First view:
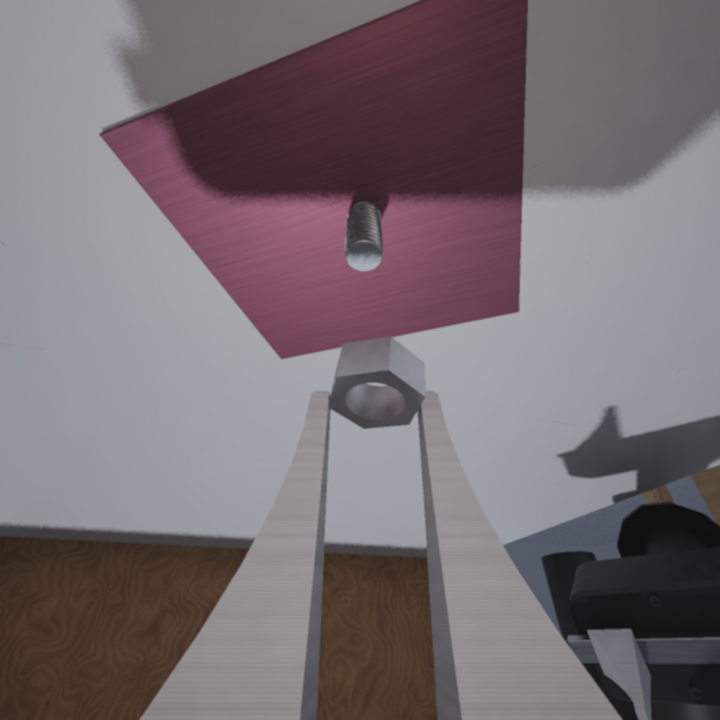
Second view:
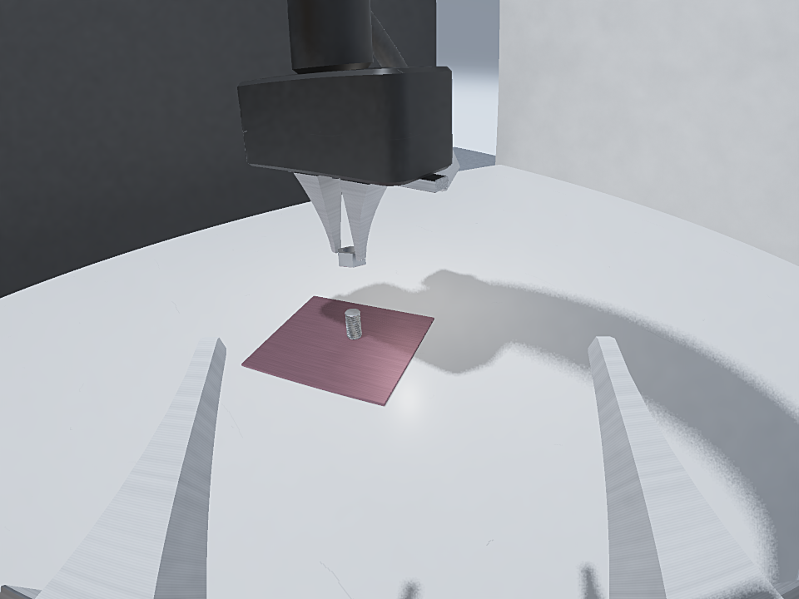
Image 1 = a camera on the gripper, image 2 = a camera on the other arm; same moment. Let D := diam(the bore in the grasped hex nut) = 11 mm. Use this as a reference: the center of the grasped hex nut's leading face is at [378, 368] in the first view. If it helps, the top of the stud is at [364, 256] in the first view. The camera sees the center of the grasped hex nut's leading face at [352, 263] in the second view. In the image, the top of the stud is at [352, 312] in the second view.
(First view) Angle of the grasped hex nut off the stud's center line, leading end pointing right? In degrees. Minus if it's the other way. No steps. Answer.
5
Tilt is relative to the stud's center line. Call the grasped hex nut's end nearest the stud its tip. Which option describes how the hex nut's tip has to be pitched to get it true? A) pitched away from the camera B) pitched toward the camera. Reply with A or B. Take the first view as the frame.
B
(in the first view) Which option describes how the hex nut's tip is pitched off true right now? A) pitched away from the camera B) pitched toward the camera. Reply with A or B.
A
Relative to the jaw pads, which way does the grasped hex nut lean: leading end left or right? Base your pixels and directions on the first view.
right
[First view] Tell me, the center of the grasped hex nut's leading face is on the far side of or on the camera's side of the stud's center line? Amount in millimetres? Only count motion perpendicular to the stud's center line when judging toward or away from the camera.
far side, 0.1 mm
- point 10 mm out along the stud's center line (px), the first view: [363, 282]
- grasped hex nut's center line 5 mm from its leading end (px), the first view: [376, 387]
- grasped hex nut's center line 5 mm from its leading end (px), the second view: [351, 255]
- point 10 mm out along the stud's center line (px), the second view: [351, 298]
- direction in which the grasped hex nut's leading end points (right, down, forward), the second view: [0.02, 0.93, 0.36]
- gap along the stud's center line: 35.2 mm
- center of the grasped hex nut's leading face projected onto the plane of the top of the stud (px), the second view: [355, 313]
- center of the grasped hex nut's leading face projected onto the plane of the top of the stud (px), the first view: [375, 257]
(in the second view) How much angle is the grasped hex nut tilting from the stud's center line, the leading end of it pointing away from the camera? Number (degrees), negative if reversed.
-8
